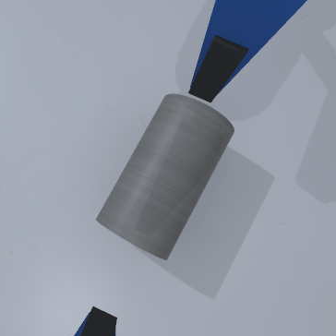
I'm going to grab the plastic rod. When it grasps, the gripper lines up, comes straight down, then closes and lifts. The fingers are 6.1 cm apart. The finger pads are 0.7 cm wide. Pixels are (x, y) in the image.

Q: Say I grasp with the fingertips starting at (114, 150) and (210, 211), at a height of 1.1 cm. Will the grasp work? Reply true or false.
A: true
